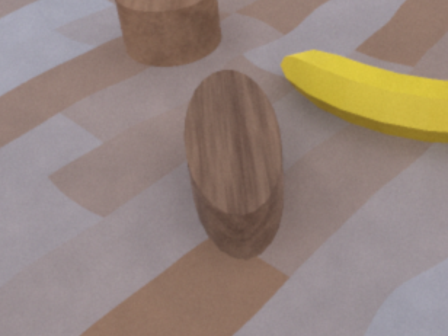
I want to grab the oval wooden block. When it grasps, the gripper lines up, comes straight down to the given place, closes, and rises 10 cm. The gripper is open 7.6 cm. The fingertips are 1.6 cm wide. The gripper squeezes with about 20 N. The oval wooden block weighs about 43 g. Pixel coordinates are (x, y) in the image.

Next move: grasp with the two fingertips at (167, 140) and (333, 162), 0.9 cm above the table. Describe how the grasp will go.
It's held firmly, and lifts cleanly.
